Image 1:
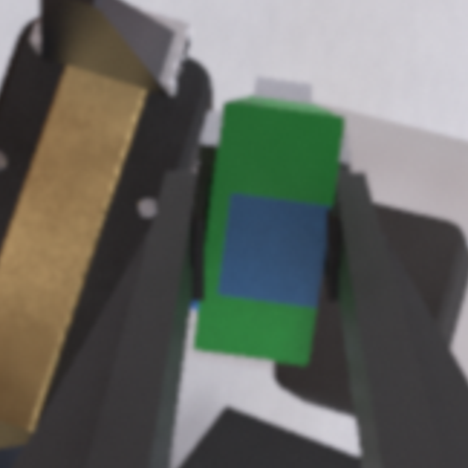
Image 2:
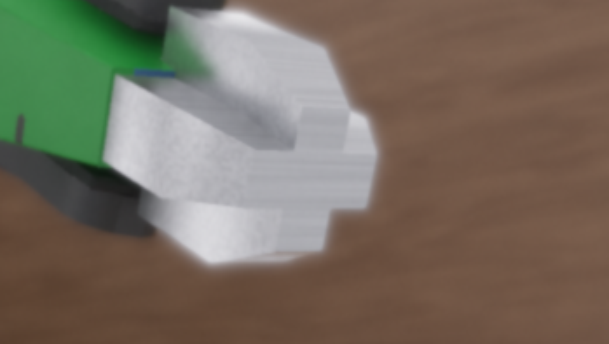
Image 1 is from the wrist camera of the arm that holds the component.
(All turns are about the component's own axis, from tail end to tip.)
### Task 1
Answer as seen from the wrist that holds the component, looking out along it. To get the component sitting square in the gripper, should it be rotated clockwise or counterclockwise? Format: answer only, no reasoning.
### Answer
counterclockwise
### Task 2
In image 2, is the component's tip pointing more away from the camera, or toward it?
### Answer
toward
